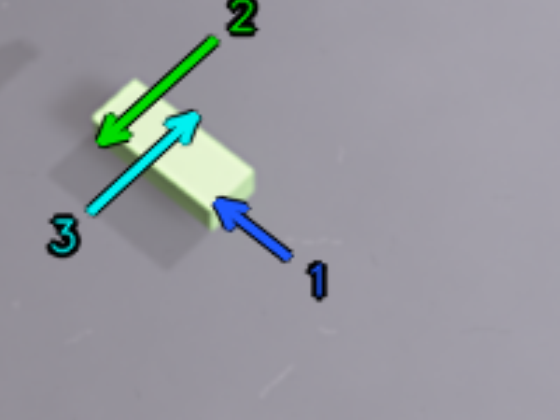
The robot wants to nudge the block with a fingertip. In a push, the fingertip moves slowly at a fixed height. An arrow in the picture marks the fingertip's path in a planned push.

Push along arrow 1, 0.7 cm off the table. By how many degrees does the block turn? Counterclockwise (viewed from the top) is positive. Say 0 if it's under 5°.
0
